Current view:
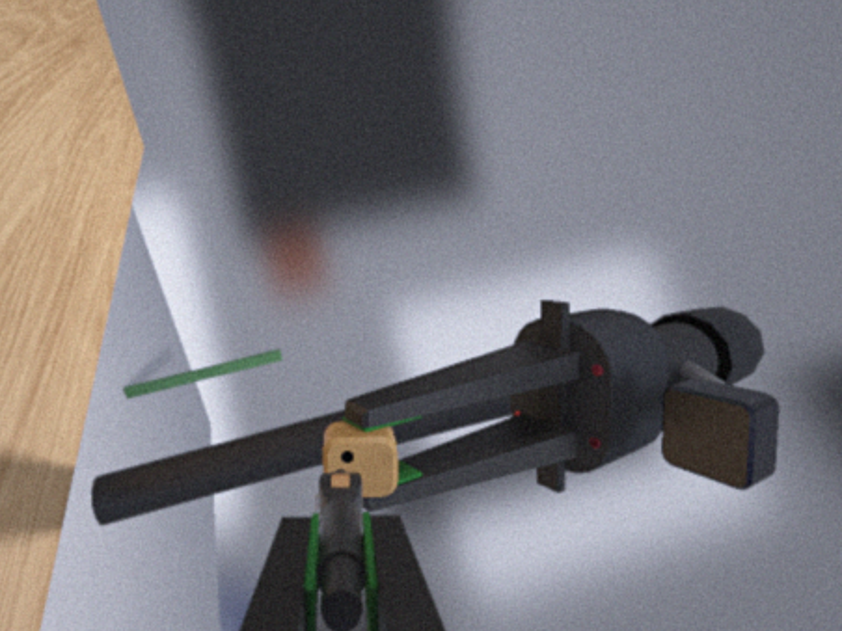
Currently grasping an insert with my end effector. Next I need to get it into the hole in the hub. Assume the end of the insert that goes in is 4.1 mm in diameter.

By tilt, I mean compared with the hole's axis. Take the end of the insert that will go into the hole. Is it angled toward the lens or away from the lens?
Away from the lens
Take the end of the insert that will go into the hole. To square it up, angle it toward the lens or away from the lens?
Toward the lens
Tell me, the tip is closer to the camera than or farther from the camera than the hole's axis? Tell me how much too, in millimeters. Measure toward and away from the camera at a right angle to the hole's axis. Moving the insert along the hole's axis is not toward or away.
0 mm
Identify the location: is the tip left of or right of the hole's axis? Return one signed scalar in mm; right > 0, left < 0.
-2
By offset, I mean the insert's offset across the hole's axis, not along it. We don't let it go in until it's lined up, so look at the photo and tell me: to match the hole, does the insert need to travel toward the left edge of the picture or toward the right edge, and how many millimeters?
Toward the right edge, 2 mm
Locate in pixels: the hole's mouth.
(347, 456)
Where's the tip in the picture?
(340, 475)
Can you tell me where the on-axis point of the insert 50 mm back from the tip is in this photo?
(340, 536)
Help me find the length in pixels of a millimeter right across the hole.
2.9
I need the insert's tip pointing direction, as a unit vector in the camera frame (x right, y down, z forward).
[-0.02, 0.10, 0.99]
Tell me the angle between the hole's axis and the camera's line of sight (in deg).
24 degrees
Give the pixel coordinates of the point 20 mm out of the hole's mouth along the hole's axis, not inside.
(348, 485)
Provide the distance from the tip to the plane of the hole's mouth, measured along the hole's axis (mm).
14 mm
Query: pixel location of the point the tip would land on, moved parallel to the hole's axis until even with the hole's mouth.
(340, 456)
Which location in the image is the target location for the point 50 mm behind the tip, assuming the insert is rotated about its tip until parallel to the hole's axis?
(341, 577)
